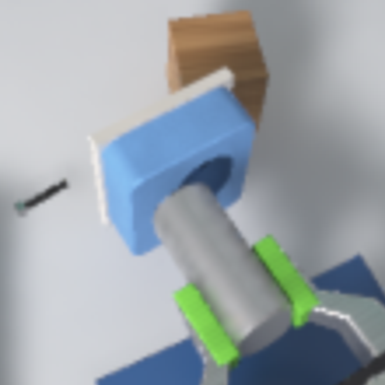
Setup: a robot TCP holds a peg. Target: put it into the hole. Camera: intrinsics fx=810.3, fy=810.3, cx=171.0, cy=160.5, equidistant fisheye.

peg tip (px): (180,209)
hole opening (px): (204,183)
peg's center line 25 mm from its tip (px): (220,267)
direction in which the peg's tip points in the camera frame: [-0.50, -0.72, 0.47]
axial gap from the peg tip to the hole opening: 8 mm
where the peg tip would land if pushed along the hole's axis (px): (168,191)

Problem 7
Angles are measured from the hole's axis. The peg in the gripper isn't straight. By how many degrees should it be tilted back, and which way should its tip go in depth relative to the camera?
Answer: 4.0°, tip toward the camera

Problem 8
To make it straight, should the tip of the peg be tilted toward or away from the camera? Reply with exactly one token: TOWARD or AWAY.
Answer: TOWARD

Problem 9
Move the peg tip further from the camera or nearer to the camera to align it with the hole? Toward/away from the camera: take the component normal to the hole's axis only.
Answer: further
